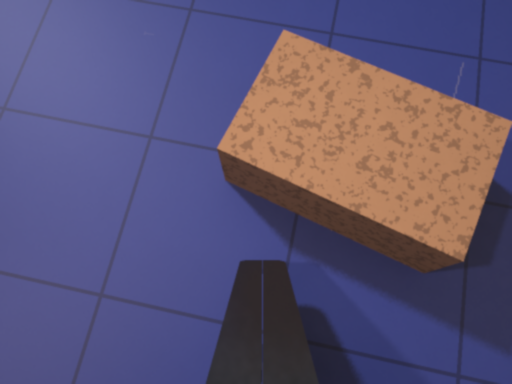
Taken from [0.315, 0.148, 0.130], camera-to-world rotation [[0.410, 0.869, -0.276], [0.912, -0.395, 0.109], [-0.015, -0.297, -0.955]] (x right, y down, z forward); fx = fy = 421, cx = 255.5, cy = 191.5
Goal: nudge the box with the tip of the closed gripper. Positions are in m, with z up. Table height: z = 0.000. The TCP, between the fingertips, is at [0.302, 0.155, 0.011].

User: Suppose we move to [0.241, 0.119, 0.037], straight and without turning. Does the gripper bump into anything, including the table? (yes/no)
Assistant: no
